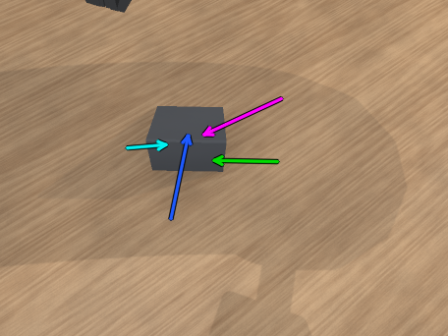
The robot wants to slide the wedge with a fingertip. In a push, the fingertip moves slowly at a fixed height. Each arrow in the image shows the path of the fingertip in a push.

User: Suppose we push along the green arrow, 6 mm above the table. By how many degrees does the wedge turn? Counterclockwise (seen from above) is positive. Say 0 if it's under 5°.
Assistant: -26
